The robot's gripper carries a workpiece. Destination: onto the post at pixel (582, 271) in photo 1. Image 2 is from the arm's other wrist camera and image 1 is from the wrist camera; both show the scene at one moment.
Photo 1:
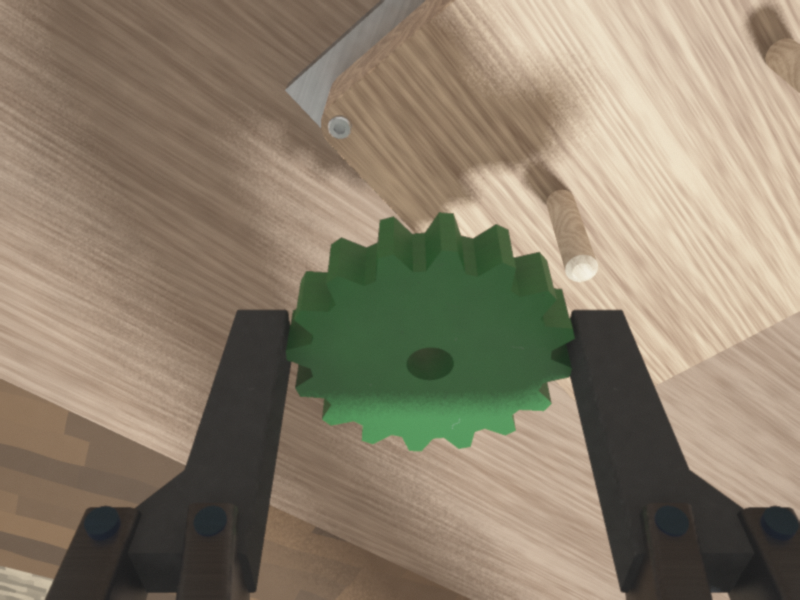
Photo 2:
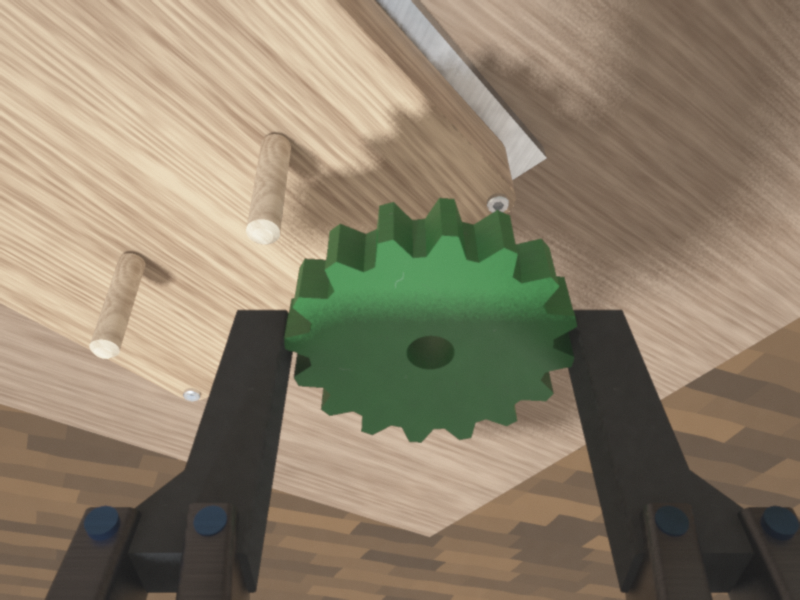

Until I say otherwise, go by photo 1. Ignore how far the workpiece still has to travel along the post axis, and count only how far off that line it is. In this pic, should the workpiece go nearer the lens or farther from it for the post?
Farther
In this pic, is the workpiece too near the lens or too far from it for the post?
Too near
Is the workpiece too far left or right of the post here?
left
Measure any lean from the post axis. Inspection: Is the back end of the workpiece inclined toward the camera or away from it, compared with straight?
The back end is inclined 6° away from the camera.
